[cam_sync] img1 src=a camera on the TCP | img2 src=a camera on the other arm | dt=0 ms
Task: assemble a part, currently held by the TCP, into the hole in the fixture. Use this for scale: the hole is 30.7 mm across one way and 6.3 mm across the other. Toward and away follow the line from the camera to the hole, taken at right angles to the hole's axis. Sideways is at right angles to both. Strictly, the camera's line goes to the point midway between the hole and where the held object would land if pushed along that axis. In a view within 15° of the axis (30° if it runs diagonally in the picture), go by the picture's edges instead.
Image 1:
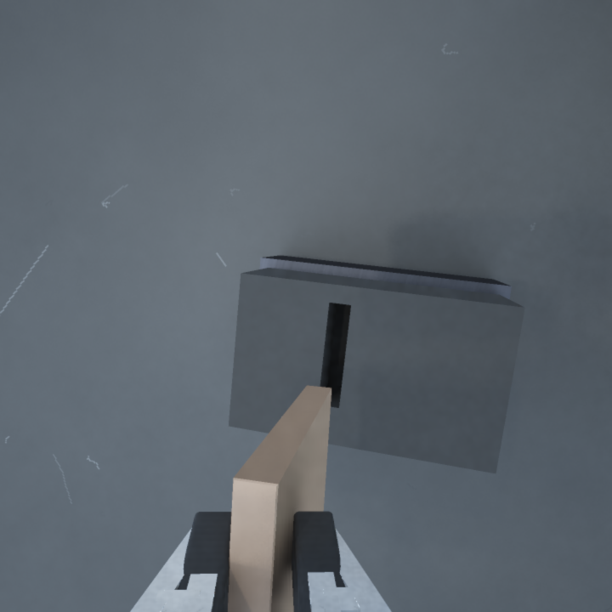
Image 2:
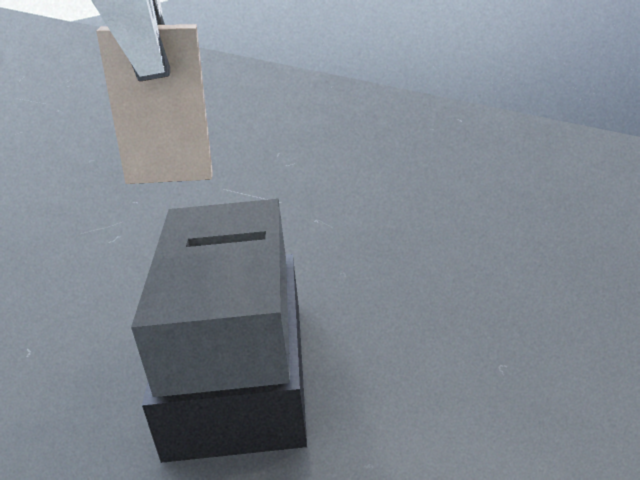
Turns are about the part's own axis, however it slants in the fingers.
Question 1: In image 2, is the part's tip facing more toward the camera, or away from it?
away
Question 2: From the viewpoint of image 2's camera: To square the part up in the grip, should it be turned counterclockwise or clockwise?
counterclockwise
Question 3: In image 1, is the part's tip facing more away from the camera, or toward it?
away
